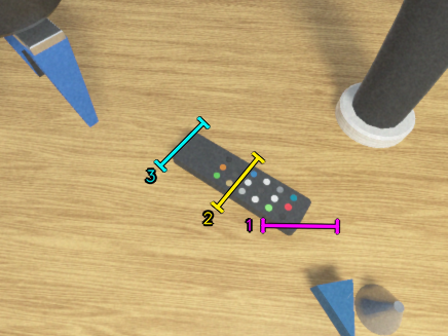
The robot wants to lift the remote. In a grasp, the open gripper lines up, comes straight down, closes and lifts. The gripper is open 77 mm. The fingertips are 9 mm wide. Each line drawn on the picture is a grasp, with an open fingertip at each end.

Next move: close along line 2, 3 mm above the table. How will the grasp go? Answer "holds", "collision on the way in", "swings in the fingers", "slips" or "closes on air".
holds
